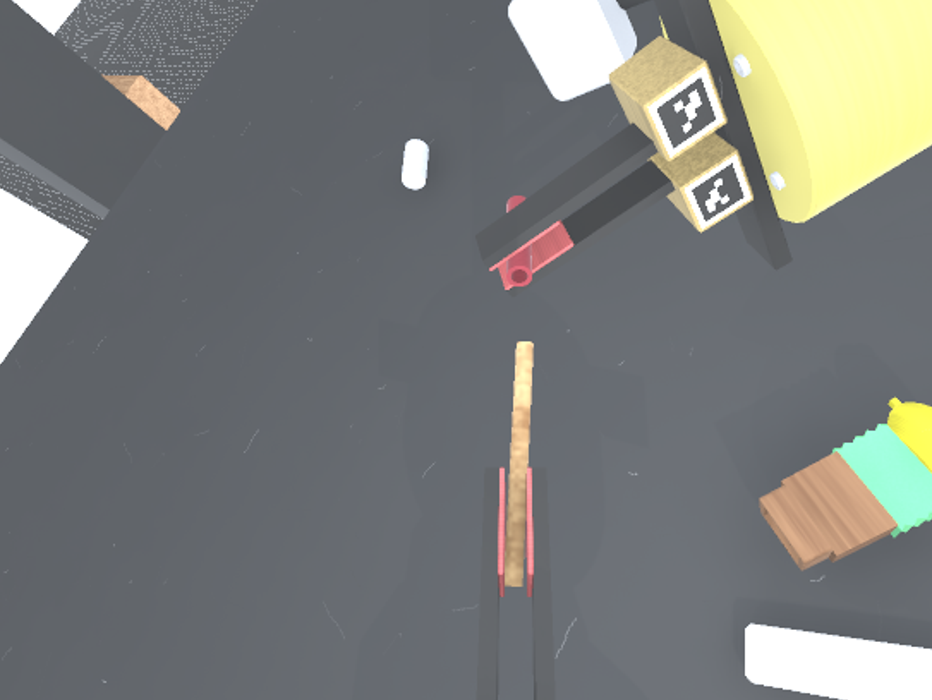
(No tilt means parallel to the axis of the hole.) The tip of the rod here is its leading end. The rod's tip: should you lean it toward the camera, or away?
away
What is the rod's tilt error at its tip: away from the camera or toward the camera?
The tip is off by 22° toward the camera.
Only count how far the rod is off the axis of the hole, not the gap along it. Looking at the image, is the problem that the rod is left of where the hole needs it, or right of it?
It's right of it.
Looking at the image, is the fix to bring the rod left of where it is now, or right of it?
The fix is to bring it left.
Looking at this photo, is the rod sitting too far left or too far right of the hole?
It's sitting too far right.
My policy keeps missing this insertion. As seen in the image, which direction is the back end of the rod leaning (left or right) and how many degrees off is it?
Left, 4 degrees
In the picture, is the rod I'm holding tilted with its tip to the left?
No
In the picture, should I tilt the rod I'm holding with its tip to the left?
Yes
